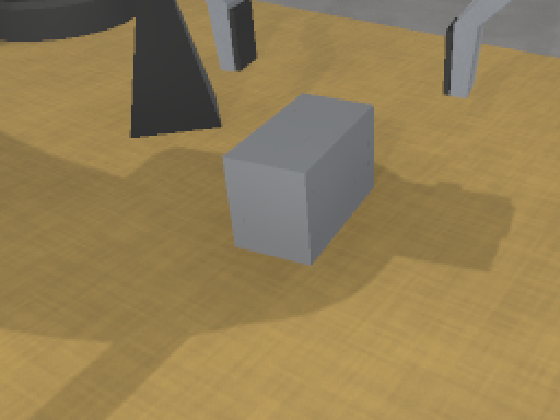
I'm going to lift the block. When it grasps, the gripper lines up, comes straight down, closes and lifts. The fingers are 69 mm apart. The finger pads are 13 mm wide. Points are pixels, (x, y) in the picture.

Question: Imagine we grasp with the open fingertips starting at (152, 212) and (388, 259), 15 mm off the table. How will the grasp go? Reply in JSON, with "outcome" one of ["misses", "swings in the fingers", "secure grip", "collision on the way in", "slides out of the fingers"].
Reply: {"outcome": "misses"}
